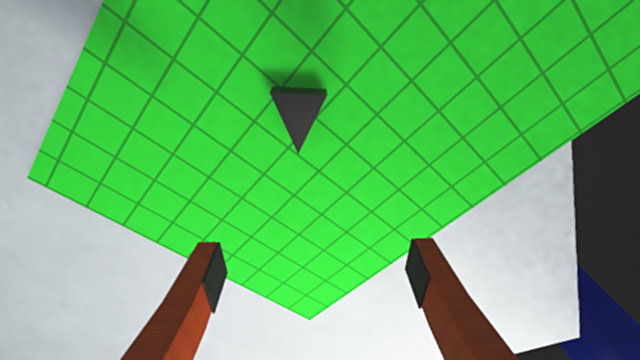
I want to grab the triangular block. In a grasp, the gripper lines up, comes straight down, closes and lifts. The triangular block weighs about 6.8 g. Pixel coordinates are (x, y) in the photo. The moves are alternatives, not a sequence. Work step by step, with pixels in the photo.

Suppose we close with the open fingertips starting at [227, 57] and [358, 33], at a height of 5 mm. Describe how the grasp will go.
Way in: clear.
Between the pads: nothing. They close 11 mm to the side of it.
Answer: The fingers miss it, and close on air.

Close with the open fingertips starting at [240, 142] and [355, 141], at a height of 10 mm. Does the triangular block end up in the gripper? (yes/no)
Way in: clear.
The fingers overlap it by 3 mm from their tips.
Width at the pads: 11 mm
Once gripped, the pads press on it about 25° from head-on.
Weight: about 6.8 g
Center of mass: [298, 111], 15 mm horizontally from the middle of where it's gripped
The pads can hold that.
Answer: yes

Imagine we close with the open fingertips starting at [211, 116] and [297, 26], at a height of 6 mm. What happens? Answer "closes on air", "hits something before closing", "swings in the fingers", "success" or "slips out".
Way in: clear.
Between the pads: nothing. They close 4 mm to the side of it.
Answer: closes on air

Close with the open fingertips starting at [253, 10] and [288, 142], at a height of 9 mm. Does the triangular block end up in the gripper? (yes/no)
Way in: a finger hits the triangular block at [293, 145].
Answer: no

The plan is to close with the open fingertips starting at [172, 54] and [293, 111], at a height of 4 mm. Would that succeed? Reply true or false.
Way in: a finger hits the triangular block at [299, 104].
Answer: false
